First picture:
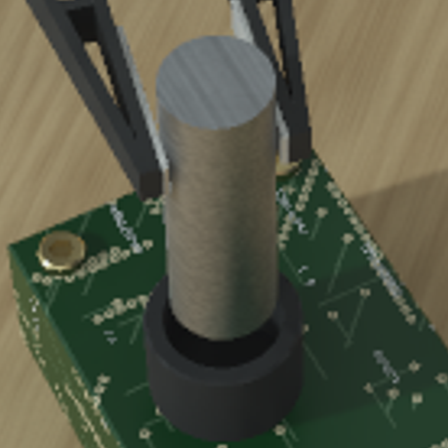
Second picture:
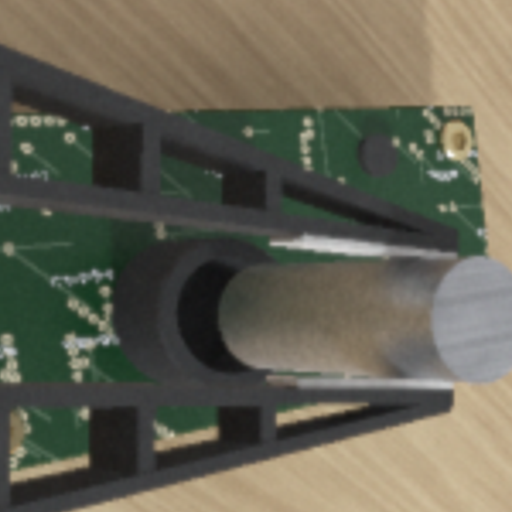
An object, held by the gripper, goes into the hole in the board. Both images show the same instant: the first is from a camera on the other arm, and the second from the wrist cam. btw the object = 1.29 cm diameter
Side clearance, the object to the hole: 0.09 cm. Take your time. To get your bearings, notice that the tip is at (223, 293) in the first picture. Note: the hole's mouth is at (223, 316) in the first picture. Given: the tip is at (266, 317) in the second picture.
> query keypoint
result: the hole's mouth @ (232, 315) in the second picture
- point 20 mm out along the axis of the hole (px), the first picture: (217, 219)
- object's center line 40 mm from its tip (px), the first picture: (215, 87)
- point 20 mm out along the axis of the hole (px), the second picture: (319, 318)
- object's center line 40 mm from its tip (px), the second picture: (476, 320)
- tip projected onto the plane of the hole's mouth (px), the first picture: (225, 323)
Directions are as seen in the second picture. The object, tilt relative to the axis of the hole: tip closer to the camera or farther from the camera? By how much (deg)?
closer, 1 degree
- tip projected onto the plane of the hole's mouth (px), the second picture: (240, 316)
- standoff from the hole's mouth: 6.4 mm
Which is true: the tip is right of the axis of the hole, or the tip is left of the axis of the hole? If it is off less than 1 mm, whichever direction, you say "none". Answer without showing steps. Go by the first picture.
none
